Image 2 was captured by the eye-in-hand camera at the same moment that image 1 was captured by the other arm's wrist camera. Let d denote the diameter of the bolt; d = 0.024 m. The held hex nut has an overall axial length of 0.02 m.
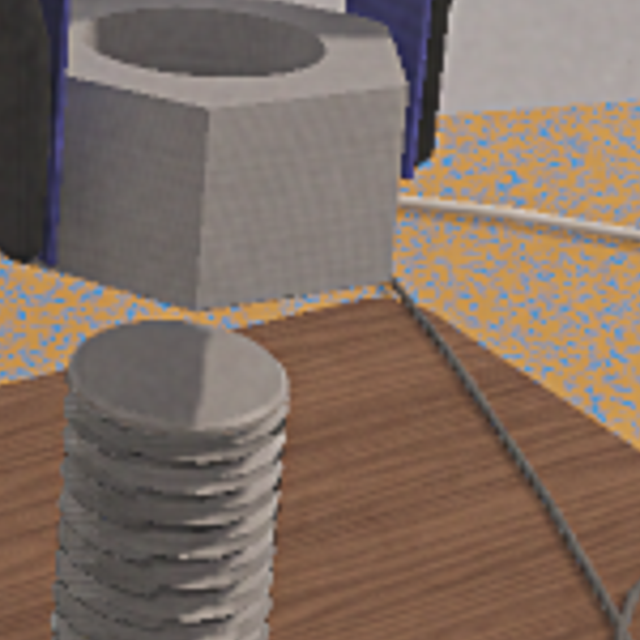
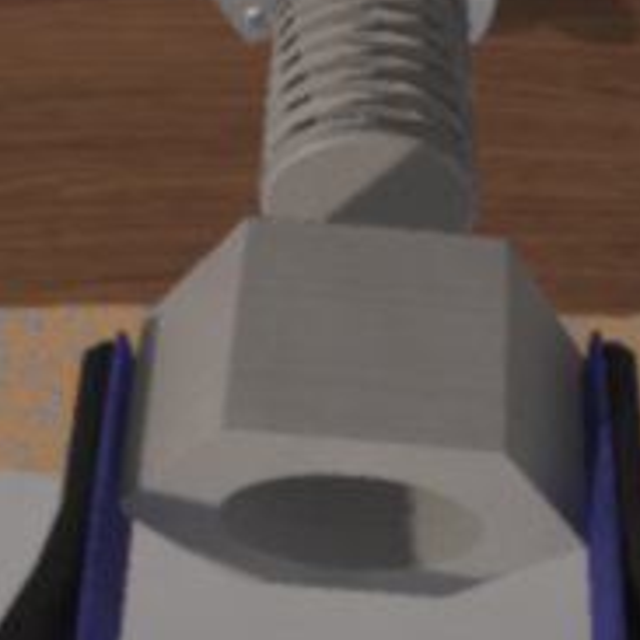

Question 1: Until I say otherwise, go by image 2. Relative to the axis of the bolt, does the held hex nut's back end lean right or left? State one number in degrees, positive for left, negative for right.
3

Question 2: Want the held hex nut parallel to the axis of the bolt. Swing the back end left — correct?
No
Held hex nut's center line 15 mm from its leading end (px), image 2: (354, 473)
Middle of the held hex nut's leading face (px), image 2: (364, 334)
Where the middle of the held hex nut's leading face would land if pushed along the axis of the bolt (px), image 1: (180, 368)
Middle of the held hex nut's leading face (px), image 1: (190, 230)

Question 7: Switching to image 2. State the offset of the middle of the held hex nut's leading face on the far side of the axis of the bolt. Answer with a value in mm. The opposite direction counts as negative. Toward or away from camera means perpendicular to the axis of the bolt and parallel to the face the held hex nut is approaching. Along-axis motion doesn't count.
0

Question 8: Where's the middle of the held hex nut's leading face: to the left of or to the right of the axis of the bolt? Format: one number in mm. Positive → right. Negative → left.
0
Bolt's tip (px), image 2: (369, 210)
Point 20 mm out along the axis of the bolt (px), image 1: (190, 195)
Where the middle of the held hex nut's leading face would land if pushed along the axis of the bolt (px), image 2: (367, 209)
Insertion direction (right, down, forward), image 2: [0.03, -0.90, 0.44]
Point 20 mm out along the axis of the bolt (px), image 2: (365, 369)

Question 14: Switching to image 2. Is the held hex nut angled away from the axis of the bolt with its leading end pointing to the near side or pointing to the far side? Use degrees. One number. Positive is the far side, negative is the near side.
-4

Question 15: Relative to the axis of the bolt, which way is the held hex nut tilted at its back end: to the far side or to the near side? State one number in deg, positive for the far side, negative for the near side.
4
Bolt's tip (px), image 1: (178, 368)
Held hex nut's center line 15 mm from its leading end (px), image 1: (199, 91)
